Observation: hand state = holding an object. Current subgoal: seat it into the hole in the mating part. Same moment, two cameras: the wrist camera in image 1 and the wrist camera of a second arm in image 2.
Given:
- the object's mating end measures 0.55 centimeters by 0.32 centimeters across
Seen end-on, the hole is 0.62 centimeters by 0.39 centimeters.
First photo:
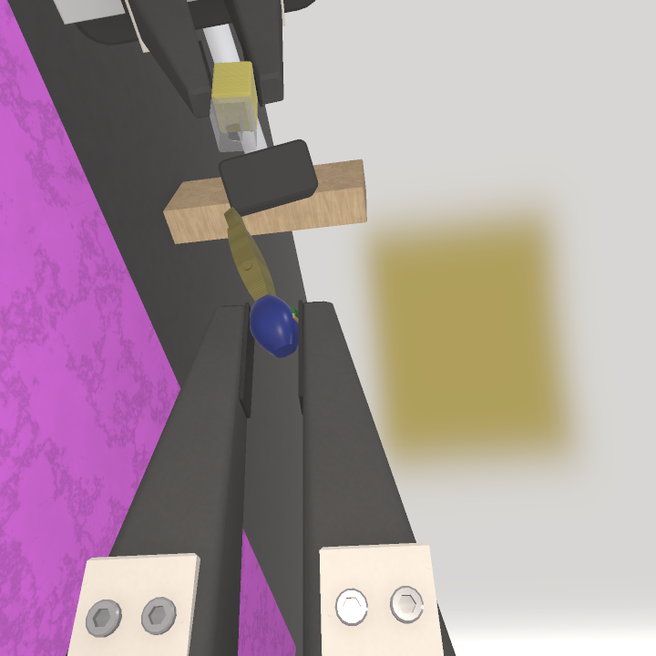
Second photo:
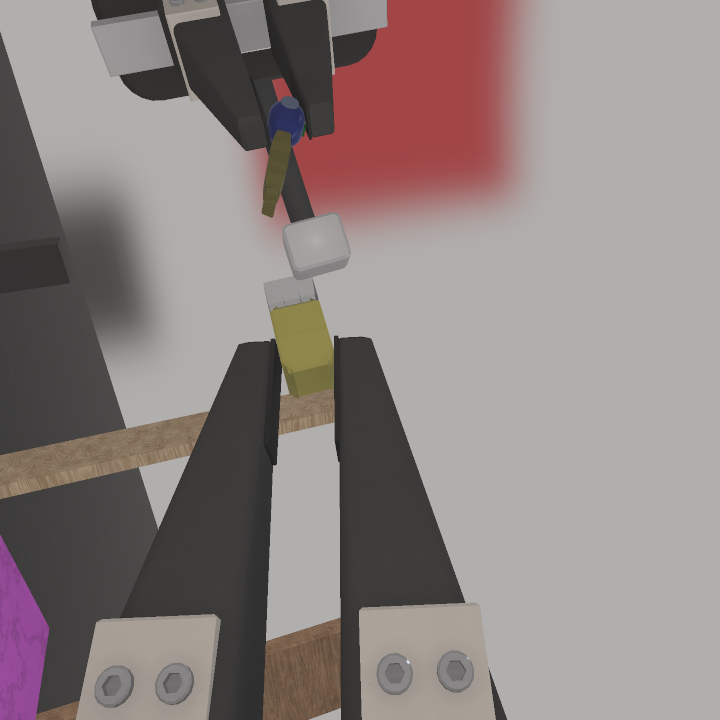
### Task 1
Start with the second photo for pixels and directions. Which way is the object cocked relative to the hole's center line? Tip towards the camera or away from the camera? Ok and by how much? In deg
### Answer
0°
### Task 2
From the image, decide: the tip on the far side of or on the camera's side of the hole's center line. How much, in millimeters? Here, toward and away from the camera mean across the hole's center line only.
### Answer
3.2 mm to the camera's side
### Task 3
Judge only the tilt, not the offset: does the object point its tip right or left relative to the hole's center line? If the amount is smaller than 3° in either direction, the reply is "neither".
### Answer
left
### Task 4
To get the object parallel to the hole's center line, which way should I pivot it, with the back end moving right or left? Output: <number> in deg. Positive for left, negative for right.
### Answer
18
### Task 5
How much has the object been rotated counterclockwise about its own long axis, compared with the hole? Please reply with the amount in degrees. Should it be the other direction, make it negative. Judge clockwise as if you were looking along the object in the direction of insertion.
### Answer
18
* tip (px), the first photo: [232, 214]
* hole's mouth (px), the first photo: [234, 132]
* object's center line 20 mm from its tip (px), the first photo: [255, 274]
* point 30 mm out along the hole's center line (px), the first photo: [229, 214]
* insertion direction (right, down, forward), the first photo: [-0.06, -0.87, 0.50]
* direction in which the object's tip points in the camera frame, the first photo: [-0.37, -0.81, 0.45]
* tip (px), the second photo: [268, 209]
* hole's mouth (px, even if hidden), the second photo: [291, 296]
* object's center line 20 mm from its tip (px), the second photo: [278, 158]
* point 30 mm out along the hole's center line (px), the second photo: [269, 212]
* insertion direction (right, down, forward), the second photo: [0.26, 0.79, -0.55]
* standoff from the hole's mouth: 27.5 mm
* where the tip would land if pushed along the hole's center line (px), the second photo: [288, 287]
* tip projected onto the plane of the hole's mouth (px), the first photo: [235, 141]
